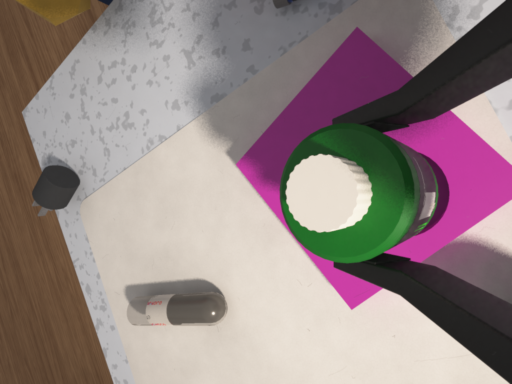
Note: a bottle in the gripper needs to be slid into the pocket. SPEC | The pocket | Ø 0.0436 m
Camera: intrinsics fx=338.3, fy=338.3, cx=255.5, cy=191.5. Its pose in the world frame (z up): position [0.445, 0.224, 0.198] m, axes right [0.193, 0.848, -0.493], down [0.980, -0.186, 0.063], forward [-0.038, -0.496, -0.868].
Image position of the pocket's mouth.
[398, 193]
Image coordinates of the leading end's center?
[381, 192]
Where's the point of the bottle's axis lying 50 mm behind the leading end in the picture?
[335, 193]
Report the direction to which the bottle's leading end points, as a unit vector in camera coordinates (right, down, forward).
[0.58, 0.00, 0.81]
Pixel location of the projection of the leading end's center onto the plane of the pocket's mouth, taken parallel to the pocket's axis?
[392, 188]
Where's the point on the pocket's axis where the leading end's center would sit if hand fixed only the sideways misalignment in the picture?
[389, 198]
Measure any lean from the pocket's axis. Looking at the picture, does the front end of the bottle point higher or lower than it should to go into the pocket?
lower
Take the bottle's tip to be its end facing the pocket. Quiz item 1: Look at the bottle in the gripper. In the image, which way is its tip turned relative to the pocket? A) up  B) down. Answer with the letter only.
B
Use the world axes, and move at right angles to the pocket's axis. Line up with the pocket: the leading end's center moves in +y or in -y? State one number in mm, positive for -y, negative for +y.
-2.4
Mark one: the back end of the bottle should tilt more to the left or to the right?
right
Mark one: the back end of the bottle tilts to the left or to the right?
left
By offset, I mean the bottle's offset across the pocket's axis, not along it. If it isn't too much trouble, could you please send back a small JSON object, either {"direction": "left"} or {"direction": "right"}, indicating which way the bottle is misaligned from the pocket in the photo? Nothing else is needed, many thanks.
{"direction": "left"}
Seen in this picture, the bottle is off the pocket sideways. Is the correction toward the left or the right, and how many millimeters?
Toward the right, 3.0 mm
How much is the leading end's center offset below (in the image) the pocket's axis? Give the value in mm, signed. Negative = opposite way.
-2.4
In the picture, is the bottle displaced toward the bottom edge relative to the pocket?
No
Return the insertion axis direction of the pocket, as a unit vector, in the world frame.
[0.00, 0.00, -1.00]
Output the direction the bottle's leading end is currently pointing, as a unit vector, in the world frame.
[0.08, 0.09, -0.99]
